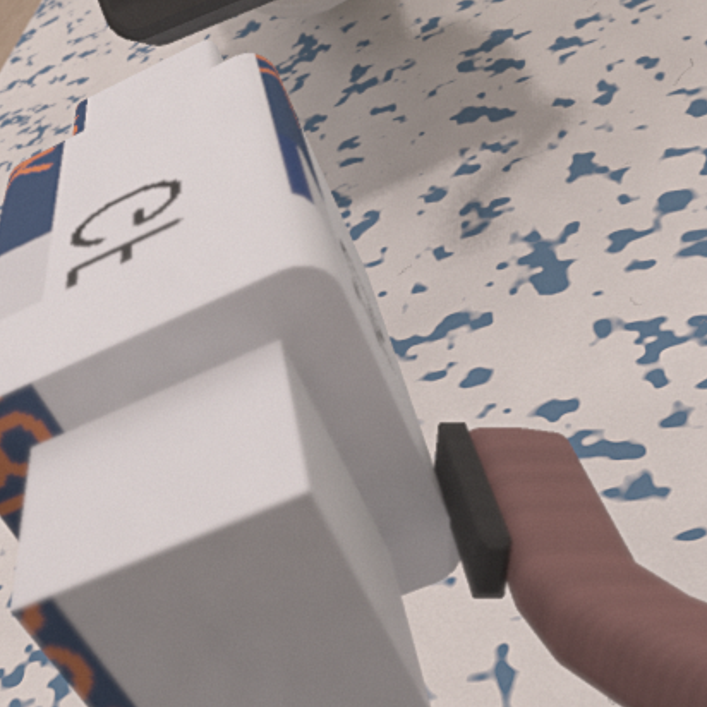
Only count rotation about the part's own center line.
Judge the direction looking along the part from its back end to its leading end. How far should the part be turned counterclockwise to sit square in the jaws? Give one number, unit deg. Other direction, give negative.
-25
